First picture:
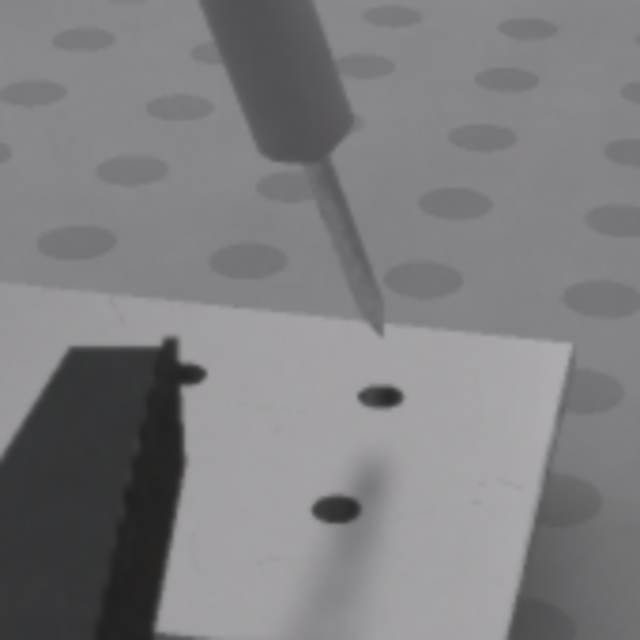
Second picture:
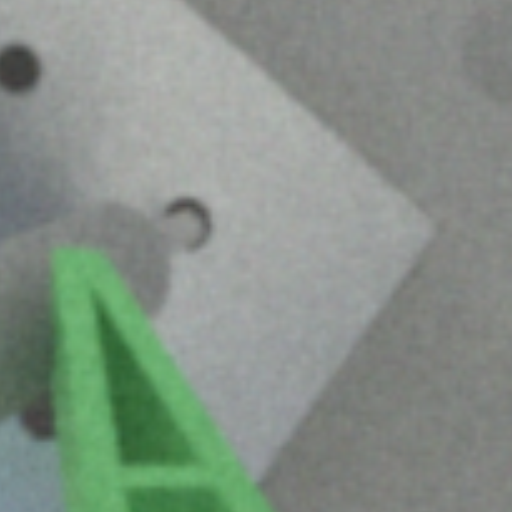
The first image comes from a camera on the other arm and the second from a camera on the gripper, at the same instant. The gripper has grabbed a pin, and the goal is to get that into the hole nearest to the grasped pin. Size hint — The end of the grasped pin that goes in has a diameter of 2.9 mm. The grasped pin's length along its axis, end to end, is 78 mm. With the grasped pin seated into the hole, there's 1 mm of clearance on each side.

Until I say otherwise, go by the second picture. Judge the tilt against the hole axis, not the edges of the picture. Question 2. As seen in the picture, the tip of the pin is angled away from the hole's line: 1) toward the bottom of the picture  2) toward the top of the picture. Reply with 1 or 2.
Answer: 2

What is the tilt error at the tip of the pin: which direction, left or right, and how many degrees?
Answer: Right, 21°
